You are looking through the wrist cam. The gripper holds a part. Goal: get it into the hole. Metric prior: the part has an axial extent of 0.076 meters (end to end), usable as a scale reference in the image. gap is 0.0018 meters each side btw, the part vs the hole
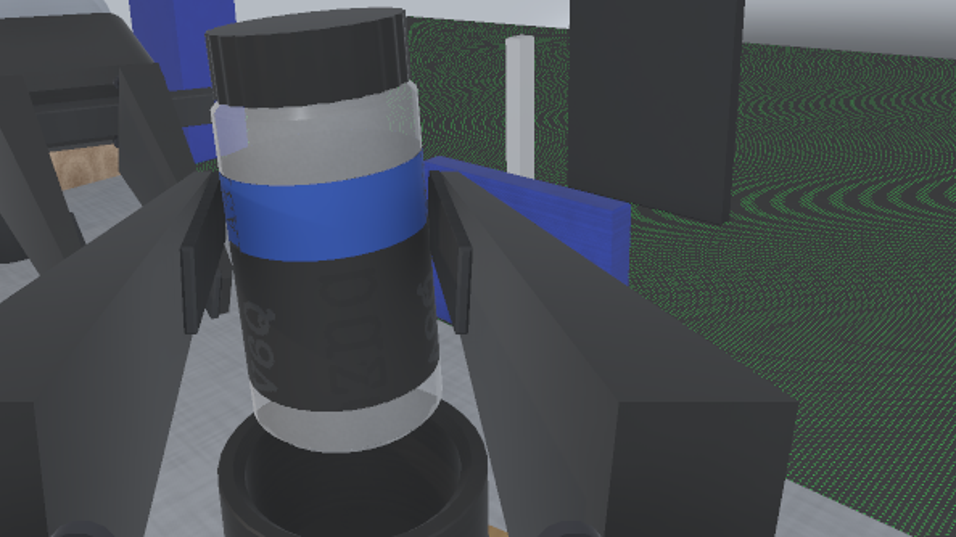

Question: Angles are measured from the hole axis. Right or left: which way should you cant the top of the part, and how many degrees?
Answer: Right, 2 degrees
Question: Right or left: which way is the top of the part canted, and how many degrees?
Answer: Left, 2 degrees
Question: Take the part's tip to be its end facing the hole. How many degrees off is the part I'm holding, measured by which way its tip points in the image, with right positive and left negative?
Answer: 2°
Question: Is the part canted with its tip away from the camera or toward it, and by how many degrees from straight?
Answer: Tip toward the camera, 2°
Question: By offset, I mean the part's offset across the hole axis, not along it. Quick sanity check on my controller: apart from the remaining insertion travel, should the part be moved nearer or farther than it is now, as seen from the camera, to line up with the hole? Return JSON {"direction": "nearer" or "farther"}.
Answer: {"direction": "nearer"}
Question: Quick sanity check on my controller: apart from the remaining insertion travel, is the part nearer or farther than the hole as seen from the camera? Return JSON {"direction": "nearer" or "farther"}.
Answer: {"direction": "farther"}
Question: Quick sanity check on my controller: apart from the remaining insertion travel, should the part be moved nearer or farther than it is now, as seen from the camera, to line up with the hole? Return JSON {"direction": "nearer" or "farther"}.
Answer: {"direction": "nearer"}
